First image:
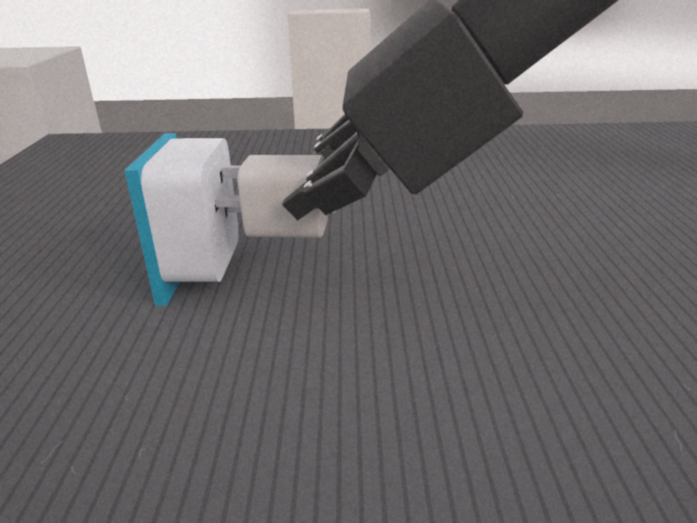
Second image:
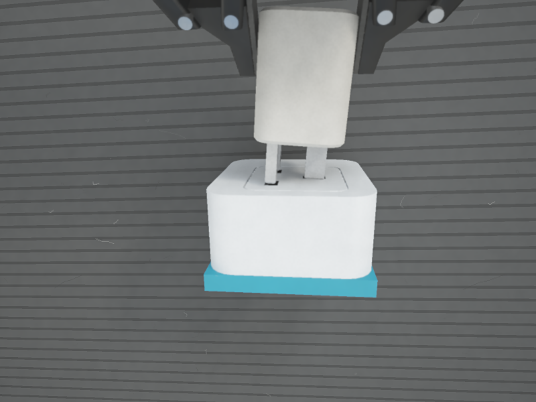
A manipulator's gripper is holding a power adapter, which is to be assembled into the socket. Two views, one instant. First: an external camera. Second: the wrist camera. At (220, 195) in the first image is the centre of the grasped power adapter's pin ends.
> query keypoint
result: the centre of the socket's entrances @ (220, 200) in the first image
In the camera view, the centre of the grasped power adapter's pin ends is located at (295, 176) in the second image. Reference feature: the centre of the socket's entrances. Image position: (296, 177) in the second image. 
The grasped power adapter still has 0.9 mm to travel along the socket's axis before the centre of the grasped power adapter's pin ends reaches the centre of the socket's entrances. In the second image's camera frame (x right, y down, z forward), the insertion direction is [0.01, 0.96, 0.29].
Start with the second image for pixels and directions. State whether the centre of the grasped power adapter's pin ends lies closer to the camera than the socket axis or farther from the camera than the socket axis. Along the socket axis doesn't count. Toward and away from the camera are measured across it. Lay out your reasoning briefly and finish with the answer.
The second image: leading end at (295, 176), socket at (296, 177)
The first image: leading end at (220, 195), socket at (220, 200)
Let g be the gap along the axis, d the offset away from the second image's camera, and s the offset to the right in the second image
s ≈ -0.1 mm
In the second image it looks 0.2 mm out along the axis: 0.97 g + 0.23 d = 0.2
In the first image it looks -3.0 mm across the axis (down is positive): 0.91 d + 0.41 s = -3.0
Solving: g = 1.0 mm, d = -3.3 mm
Answer: Closer
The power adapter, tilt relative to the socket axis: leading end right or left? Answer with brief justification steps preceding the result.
Leading end at (295, 176)
50 mm back along its center line: (306, 46)
If it were straight, that would be at (297, 46)
The difference has a component of 9.1 px right
At about 2.68 px/mm, that's 9.1 / 2.68 = 3.4 mm
Its rear end leans asin(3.4 / 50) = 4° that way, so its leading end points left
Answer: Left
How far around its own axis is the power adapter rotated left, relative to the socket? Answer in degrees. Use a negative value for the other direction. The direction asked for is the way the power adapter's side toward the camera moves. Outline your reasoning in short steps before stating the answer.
Across its leading end, its midline runs from (268, 174) to (323, 178)
Matched to the socket, that would run from (268, 174) to (323, 178)
So it's rolled about 0°
Answer: 0
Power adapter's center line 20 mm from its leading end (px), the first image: (254, 195)
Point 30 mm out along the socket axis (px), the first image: (271, 200)
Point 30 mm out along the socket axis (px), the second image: (296, 103)
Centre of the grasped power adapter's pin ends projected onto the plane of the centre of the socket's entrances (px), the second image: (295, 178)
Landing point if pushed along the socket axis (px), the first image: (219, 195)
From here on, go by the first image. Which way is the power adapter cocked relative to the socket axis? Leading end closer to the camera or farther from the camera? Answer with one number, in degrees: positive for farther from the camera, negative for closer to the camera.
4
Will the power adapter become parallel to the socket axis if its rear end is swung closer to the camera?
No
